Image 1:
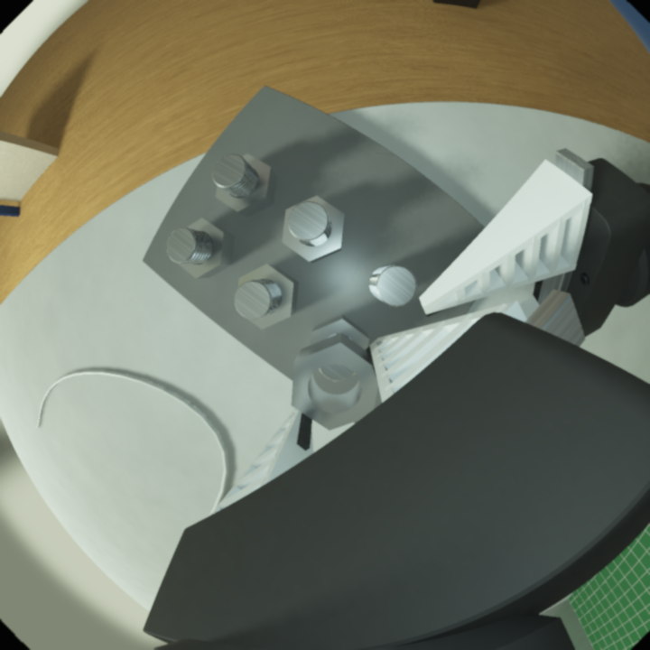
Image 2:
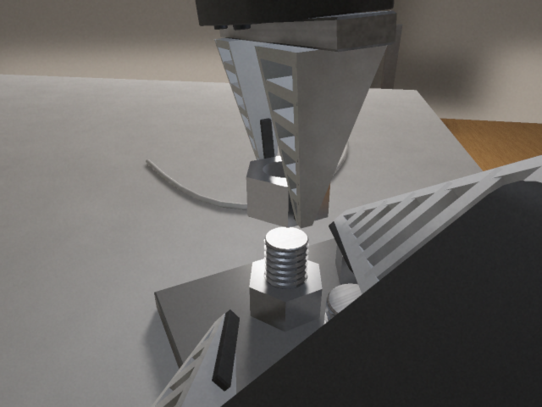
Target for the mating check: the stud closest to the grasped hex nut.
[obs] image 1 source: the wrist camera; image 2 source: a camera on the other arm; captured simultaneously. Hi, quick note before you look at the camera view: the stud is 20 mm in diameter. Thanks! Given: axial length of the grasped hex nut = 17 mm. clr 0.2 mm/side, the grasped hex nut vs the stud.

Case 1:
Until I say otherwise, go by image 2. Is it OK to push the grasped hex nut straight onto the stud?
Yes. It's lined up and straight, so push it straight on.
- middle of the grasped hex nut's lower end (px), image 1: x=336, y=373
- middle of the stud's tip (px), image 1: x=337, y=362
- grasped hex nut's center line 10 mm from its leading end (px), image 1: x=335, y=382
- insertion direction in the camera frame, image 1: [0.05, -0.18, 0.98]
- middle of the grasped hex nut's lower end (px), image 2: x=287, y=207
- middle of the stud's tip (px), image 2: x=286, y=237
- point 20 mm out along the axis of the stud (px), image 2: x=287, y=195
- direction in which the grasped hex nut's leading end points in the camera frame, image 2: [0.00, 0.90, 0.43]
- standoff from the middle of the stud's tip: 14.8 mm
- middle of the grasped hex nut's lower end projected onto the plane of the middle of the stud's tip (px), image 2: x=286, y=237
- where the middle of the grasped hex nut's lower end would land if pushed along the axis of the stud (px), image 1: x=337, y=363
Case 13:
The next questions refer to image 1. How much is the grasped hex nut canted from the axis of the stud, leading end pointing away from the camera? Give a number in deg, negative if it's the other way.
-1
